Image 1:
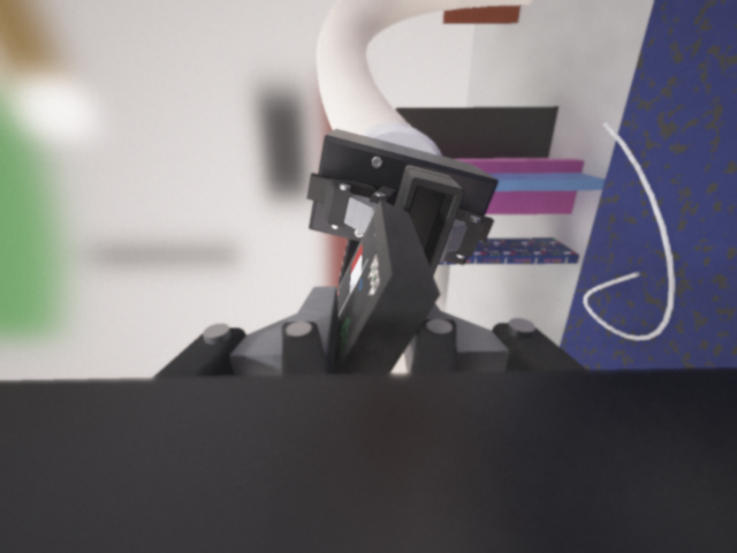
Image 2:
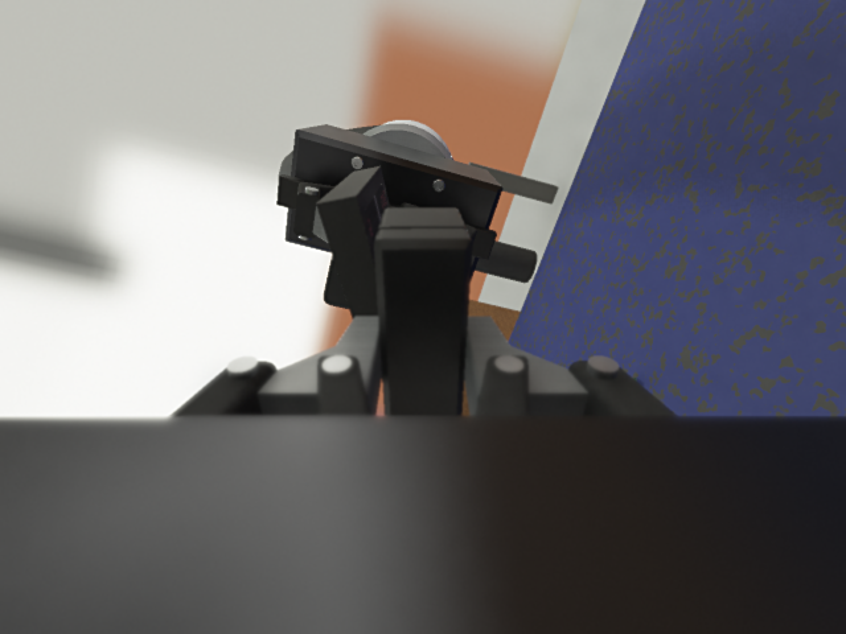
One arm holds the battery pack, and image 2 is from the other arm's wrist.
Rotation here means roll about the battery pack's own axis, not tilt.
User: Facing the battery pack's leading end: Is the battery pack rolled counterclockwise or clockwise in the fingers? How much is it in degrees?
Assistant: counterclockwise, 25.7 degrees
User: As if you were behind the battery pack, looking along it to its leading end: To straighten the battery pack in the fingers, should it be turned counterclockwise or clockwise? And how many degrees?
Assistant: counterclockwise, 25.7 degrees
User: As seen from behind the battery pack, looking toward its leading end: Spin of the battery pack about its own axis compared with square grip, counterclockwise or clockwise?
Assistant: clockwise
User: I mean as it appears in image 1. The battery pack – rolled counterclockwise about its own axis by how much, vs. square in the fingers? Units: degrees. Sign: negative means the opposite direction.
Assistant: -25.7
